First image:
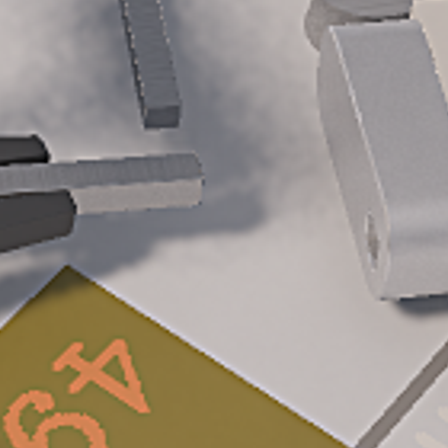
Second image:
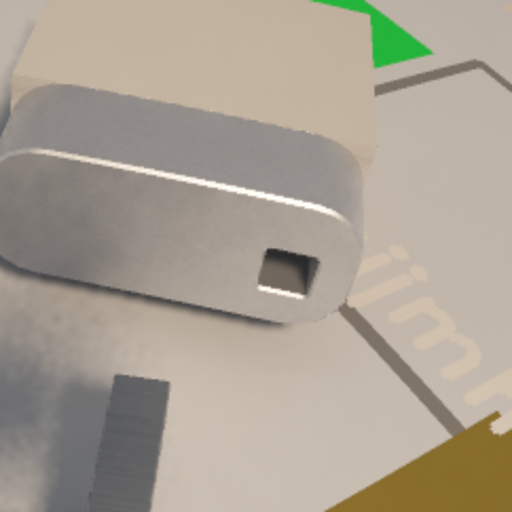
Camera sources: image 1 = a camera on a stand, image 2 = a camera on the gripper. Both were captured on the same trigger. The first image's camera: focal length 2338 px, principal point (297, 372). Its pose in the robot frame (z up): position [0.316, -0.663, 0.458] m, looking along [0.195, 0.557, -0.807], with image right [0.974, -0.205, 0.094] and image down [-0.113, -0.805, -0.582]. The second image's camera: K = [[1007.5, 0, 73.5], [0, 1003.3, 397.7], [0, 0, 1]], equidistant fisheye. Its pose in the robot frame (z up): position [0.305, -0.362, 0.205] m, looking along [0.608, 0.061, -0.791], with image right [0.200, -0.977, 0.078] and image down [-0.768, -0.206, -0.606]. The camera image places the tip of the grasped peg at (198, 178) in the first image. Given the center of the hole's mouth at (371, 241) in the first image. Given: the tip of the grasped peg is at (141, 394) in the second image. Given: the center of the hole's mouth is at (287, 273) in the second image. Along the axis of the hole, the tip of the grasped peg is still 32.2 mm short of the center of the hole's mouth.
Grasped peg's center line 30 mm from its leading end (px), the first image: (52, 189)
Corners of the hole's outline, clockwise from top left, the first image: (369, 210), (379, 244), (373, 271), (364, 237)
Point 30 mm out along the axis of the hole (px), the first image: (225, 256)
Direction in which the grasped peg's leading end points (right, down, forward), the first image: [0.96, -0.09, 0.25]
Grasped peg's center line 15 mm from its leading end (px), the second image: (125, 478)
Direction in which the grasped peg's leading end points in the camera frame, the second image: [0.18, -0.73, 0.66]
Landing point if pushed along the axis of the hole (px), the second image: (172, 242)
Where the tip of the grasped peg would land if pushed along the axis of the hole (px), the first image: (351, 163)
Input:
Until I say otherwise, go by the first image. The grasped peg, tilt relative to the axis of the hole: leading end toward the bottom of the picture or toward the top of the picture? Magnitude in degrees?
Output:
Down, 1°
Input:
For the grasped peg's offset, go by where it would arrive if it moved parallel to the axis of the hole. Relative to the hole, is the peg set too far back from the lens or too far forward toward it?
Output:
Too far back from the lens, 10.9 mm.
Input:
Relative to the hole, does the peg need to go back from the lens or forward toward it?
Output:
Forward toward the lens, 10.9 mm.
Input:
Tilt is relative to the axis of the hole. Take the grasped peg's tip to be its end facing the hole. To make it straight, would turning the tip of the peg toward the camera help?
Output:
Yes
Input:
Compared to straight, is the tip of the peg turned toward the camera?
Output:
No
